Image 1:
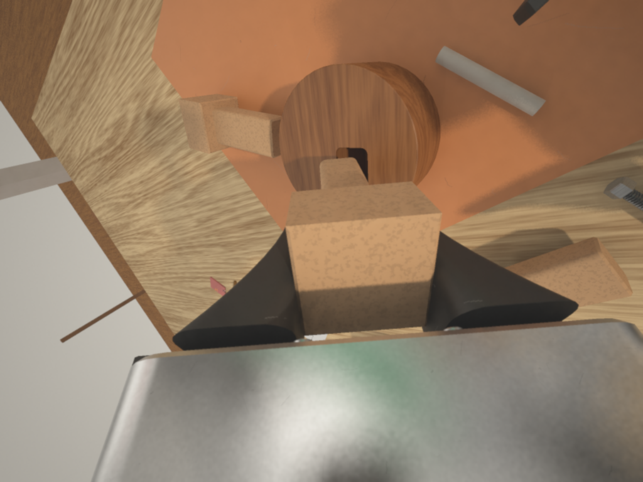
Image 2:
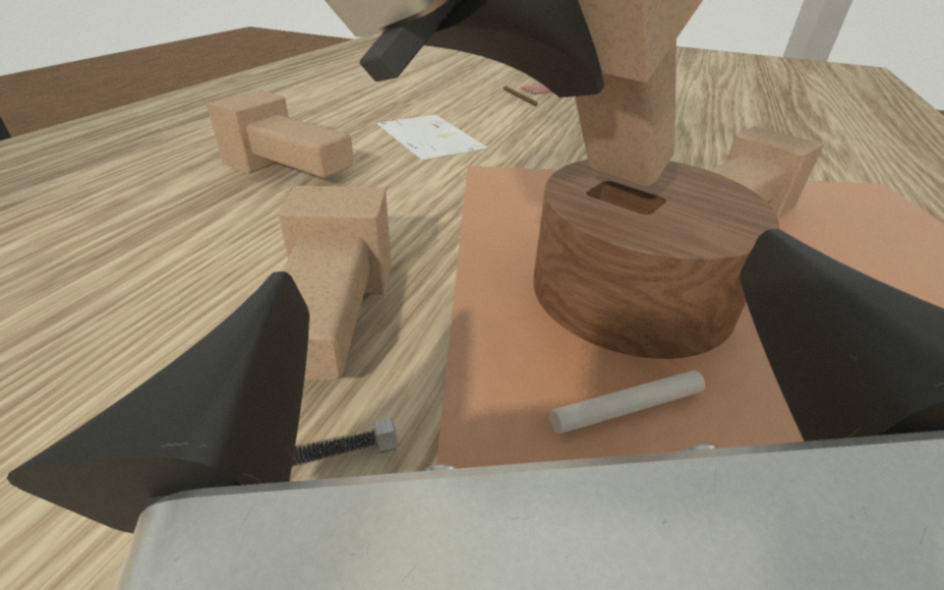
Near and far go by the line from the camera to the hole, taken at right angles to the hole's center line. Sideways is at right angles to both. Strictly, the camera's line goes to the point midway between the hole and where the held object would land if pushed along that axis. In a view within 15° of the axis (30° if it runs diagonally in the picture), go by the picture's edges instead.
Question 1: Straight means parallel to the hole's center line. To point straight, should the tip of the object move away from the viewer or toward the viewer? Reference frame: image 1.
toward
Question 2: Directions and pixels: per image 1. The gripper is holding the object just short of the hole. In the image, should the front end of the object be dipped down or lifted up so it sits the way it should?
down
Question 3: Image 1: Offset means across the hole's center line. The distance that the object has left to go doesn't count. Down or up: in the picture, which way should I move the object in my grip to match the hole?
up
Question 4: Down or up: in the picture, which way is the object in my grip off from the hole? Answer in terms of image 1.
down
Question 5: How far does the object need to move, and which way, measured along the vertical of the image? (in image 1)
1.4 mm toward the top
